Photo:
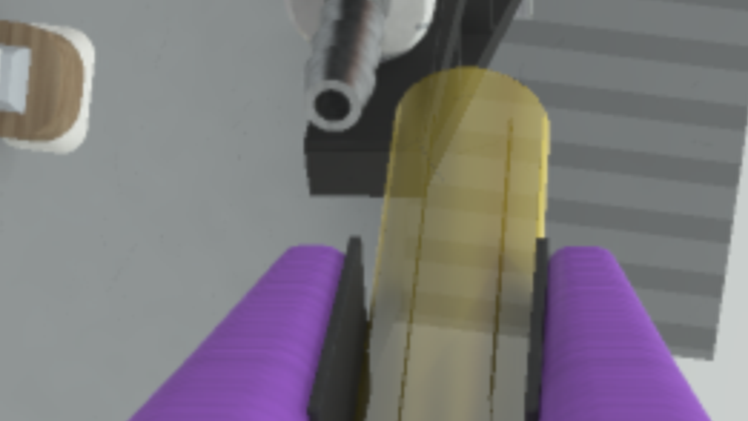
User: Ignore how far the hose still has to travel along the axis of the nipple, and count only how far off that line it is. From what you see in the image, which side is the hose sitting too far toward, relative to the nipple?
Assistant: The right
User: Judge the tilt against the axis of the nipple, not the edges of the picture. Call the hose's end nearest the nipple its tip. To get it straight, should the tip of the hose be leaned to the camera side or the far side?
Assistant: Lean it 10° to the far side.
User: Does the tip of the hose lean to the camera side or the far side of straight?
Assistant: It leans to the camera side, by 10°.
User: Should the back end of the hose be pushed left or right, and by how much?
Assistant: Left, 2°
